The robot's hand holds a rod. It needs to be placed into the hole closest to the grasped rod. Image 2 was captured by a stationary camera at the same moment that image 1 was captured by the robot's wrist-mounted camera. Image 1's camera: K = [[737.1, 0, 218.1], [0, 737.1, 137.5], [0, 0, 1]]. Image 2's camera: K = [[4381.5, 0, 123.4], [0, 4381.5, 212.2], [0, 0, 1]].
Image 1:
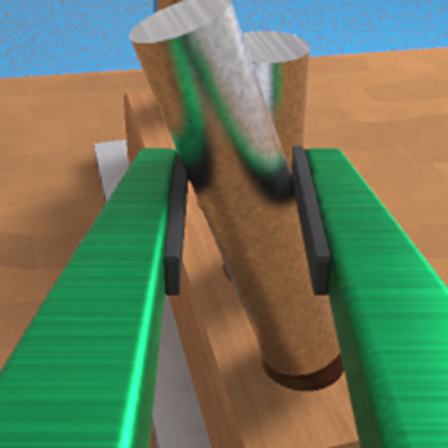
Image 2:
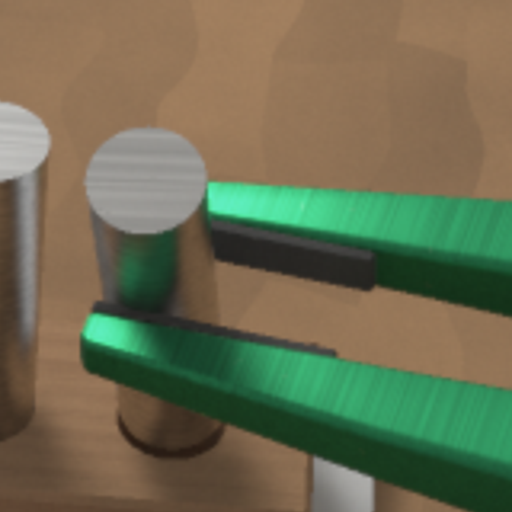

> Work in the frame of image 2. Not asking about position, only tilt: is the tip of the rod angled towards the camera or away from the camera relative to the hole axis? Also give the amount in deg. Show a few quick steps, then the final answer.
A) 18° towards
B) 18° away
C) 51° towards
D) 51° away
Tip at (172, 399)
50 mm back along its center line: (154, 251)
If it were straight, that would be at (193, 167)
The difference has a component of 74.3 px towards the camera
At about 4.76 px/mm, that's 74.3 / 4.76 = 15.6 mm
Its top leans asin(15.6 / 50) = 18° that way, so its tip points away from the camera
Answer: B
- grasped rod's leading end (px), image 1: (303, 341)
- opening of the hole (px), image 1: (302, 358)
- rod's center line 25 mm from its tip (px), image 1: (266, 246)
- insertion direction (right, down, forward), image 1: [0.00, 0.88, 0.48]
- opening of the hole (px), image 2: (171, 418)
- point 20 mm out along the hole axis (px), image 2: (179, 329)
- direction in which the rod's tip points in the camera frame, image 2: [0.06, 0.47, 0.88]
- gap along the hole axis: 4.5 mm
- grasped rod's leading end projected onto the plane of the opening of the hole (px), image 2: (171, 418)
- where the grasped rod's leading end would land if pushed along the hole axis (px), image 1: (302, 358)
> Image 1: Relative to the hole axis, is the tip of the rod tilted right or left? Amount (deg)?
19° right
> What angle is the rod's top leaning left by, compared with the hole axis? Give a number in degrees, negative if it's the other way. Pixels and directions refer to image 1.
19
